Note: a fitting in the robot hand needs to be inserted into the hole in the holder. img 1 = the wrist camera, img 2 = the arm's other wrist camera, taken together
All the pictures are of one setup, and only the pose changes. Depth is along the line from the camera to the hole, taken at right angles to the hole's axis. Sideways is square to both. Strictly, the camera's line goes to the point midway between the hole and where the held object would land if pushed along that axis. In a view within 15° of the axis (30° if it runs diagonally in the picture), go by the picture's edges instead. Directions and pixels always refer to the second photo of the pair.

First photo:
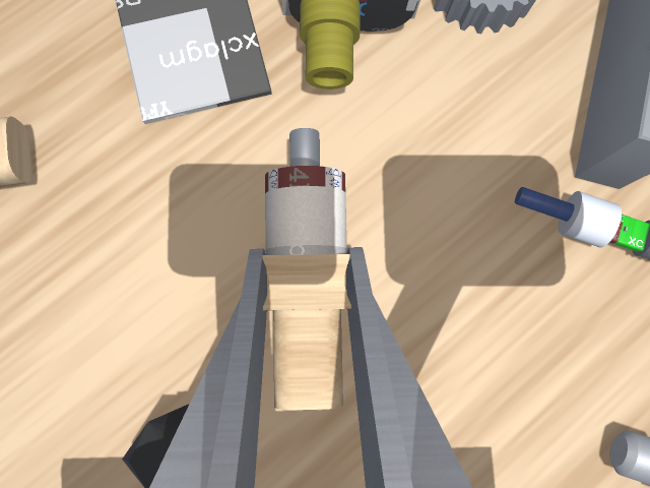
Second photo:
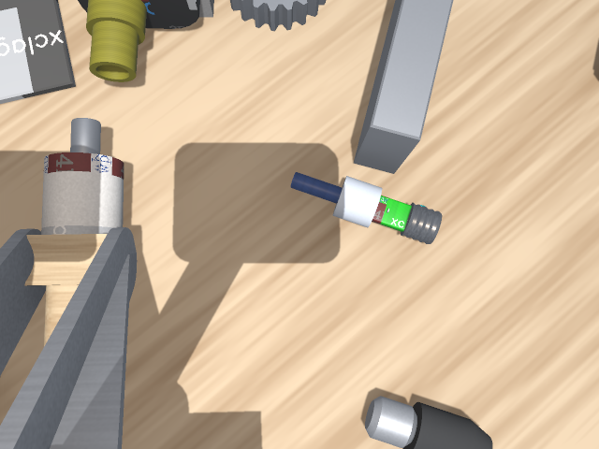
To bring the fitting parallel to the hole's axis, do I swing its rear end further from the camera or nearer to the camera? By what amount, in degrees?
Nearer, 2 degrees
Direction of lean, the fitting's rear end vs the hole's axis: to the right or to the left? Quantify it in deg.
Right, 3 degrees
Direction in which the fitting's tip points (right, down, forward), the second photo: [-0.02, -0.99, 0.12]

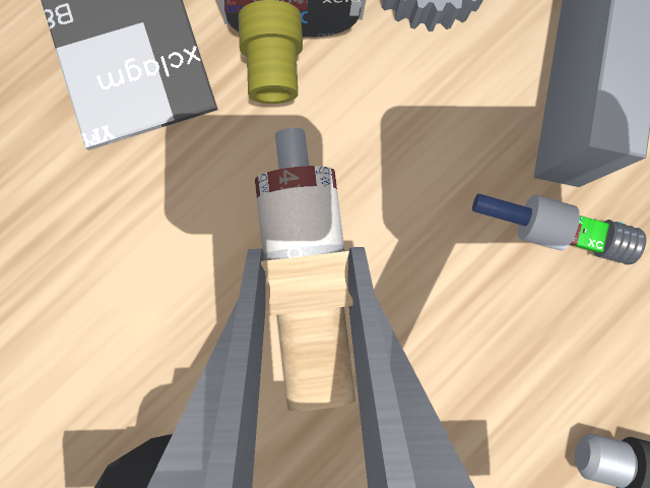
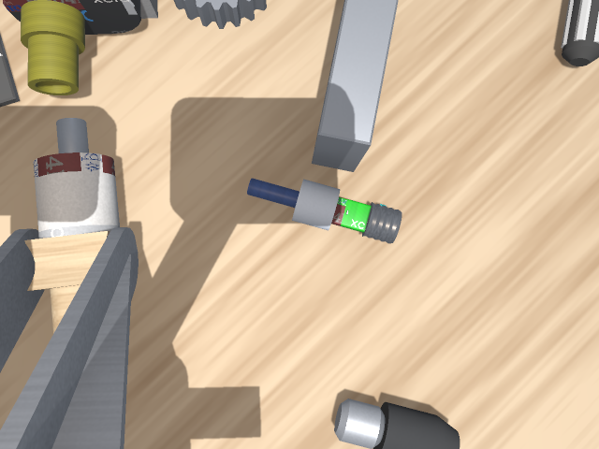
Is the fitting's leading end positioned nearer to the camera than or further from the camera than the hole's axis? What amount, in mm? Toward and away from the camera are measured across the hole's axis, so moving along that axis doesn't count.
Further, 1.1 mm
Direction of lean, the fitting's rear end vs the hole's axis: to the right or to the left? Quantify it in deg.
Right, 4 degrees
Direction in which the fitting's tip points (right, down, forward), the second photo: [-0.12, -0.99, 0.09]

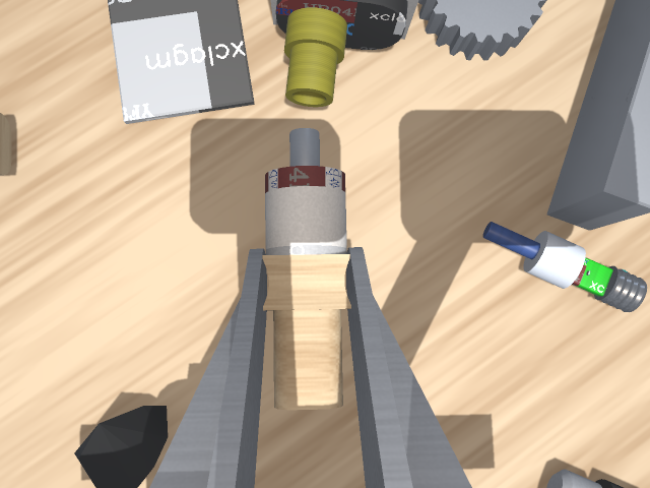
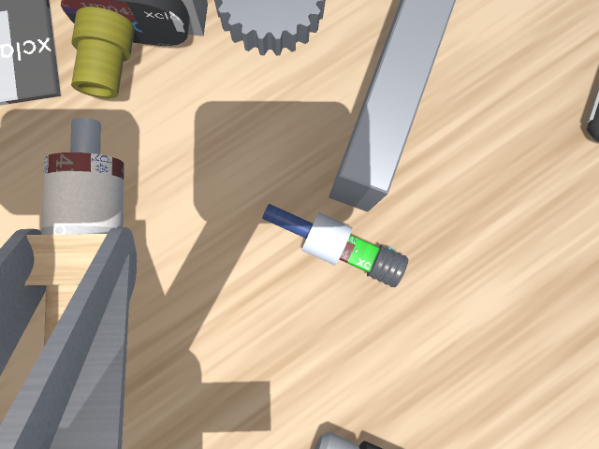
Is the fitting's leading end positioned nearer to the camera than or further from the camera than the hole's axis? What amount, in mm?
Nearer, 2.2 mm
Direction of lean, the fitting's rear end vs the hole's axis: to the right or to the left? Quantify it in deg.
Right, 7 degrees
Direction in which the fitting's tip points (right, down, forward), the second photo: [-0.02, -0.99, 0.12]

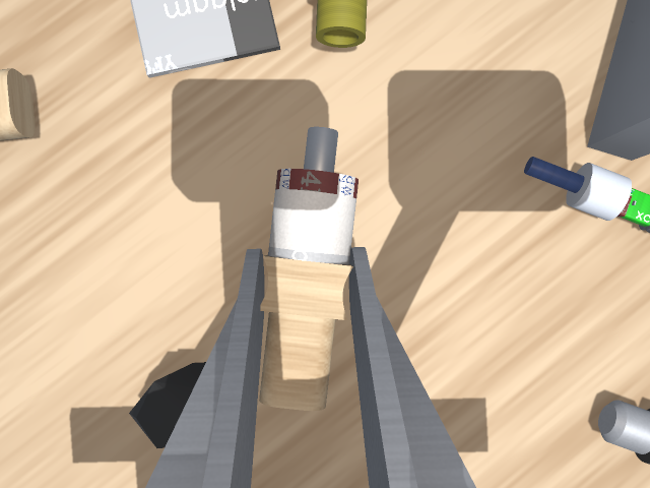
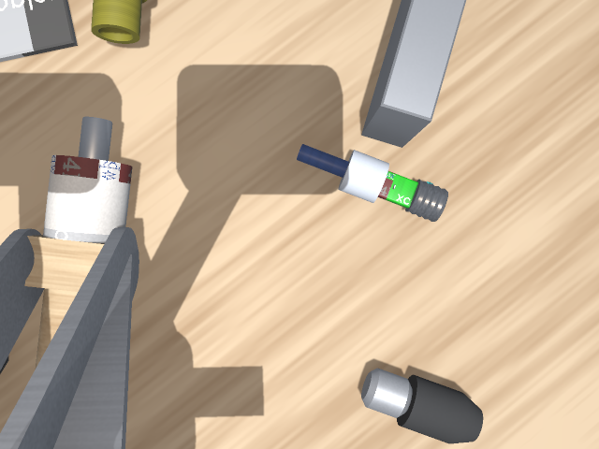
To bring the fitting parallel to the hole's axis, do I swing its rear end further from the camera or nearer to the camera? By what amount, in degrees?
Nearer, 5 degrees
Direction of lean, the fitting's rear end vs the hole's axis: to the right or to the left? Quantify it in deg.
Left, 2 degrees
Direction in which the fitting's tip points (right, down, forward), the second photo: [0.11, -0.99, -0.01]

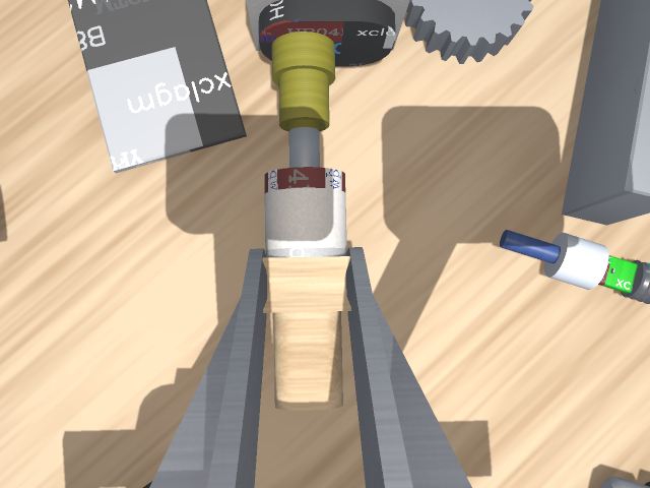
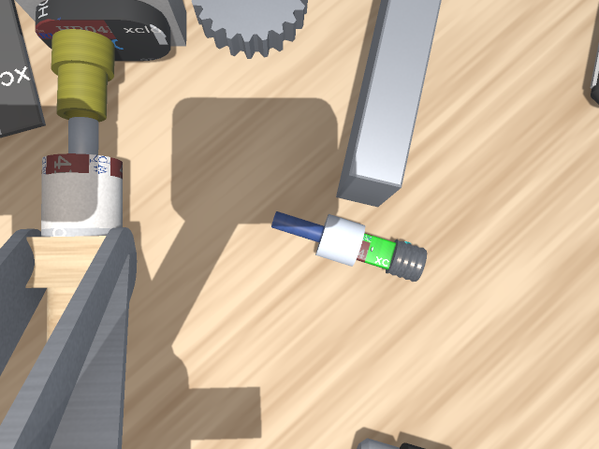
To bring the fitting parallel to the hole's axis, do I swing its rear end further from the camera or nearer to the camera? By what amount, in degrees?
Nearer, 2 degrees
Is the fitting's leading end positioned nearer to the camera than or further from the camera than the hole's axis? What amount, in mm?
Further, 1.9 mm
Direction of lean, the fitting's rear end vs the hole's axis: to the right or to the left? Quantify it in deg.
Right, 1 degree
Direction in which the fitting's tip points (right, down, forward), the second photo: [-0.02, -1.00, 0.07]
